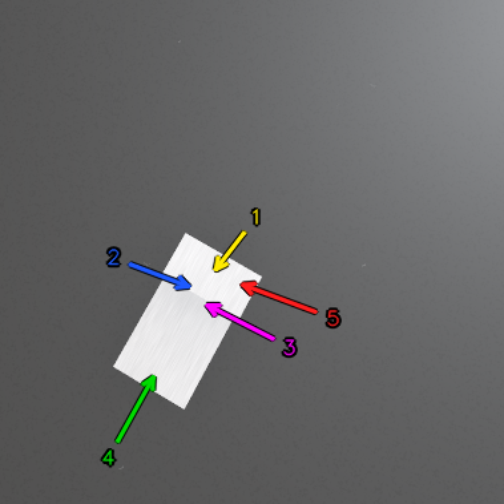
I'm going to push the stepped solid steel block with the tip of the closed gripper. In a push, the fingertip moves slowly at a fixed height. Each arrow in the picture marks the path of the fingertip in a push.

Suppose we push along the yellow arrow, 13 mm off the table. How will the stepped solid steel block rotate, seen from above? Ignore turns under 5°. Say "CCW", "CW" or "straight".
straight
